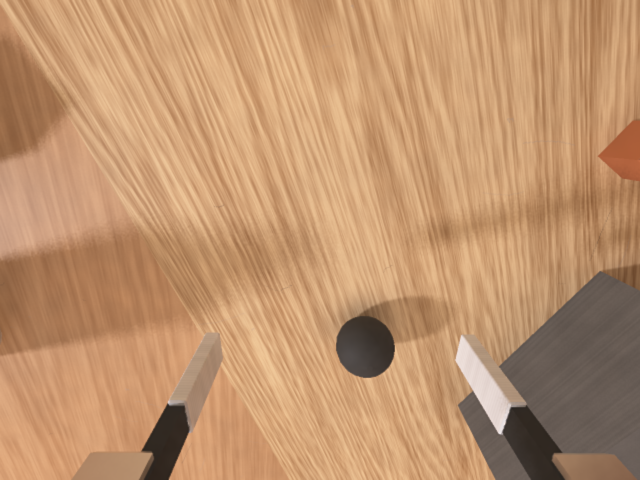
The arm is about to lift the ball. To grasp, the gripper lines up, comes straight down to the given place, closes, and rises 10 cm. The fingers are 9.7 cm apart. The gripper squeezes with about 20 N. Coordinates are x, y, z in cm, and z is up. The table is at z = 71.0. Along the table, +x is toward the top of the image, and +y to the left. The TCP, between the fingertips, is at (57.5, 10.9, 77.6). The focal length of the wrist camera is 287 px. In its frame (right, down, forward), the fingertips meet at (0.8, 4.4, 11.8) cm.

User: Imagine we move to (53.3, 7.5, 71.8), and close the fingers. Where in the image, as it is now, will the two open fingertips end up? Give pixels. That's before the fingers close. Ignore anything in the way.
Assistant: (310, 333) and (458, 334)

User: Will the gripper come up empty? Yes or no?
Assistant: No

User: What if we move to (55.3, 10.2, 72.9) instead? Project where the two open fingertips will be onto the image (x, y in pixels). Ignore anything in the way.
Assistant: (263, 319) and (427, 321)

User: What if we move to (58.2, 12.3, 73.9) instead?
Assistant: (215, 285) and (401, 286)

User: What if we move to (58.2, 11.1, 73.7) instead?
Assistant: (240, 282) and (423, 284)

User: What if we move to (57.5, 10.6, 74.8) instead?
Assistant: (246, 305) and (439, 307)
